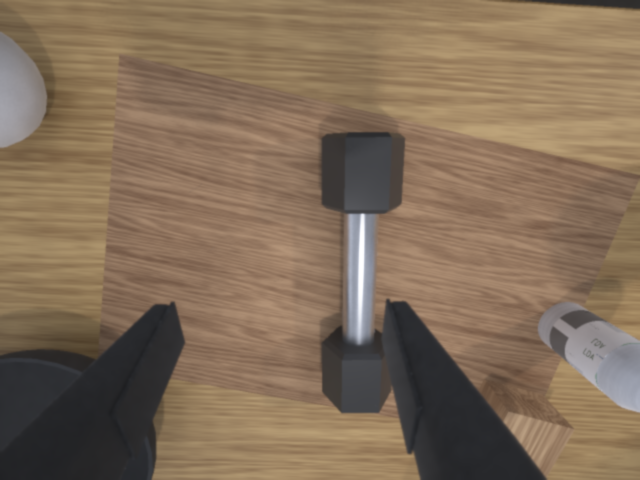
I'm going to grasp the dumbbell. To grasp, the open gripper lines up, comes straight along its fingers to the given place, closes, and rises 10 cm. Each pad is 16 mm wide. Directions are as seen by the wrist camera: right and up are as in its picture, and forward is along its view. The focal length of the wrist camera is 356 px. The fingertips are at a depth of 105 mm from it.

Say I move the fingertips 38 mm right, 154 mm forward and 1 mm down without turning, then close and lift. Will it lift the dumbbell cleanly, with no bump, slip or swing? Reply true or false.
true

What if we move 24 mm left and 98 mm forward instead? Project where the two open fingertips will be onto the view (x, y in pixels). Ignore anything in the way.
(205, 282) and (311, 281)

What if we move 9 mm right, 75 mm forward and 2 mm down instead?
(256, 292) and (375, 291)
